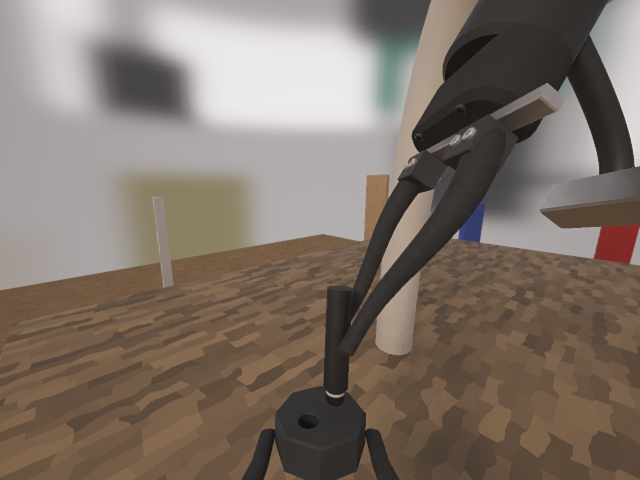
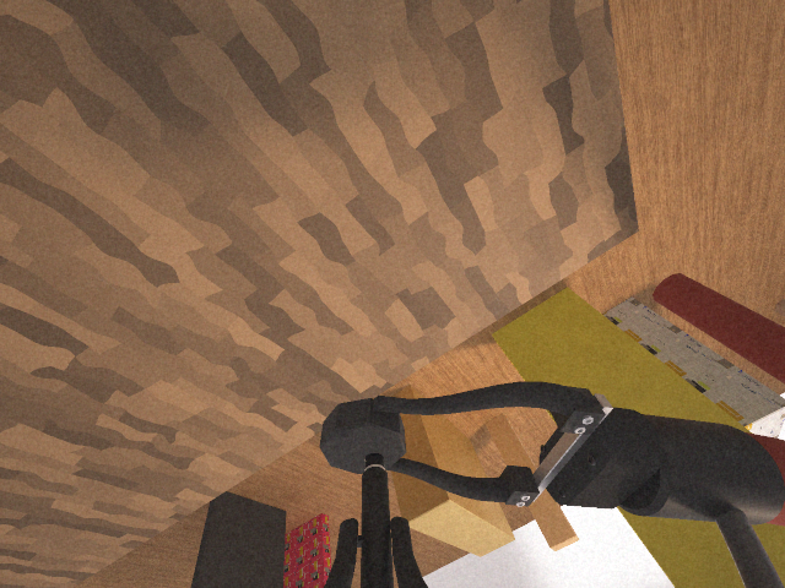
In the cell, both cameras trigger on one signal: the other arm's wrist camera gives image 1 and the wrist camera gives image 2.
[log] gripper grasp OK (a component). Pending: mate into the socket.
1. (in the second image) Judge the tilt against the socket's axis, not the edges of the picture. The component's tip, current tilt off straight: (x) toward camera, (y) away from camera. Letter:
y
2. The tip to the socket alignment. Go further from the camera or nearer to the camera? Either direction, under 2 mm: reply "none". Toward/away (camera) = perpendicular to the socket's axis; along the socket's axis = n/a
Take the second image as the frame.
Further
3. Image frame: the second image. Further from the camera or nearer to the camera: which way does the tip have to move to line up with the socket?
Further
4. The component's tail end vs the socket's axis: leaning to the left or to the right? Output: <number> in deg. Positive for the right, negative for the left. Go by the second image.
1
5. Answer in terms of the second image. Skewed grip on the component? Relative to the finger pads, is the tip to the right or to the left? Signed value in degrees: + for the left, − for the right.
1
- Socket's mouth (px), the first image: (308, 420)
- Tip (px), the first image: (334, 401)
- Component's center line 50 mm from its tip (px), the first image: (339, 300)
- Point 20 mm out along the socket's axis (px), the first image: (308, 380)
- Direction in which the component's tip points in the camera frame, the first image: [-0.04, 1.00, 0.05]
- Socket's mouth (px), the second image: (374, 458)
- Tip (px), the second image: (374, 460)
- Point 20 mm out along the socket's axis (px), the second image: (374, 498)
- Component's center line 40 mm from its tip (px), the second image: (376, 558)
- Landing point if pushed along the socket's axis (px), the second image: (374, 444)
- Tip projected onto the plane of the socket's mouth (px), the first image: (334, 417)
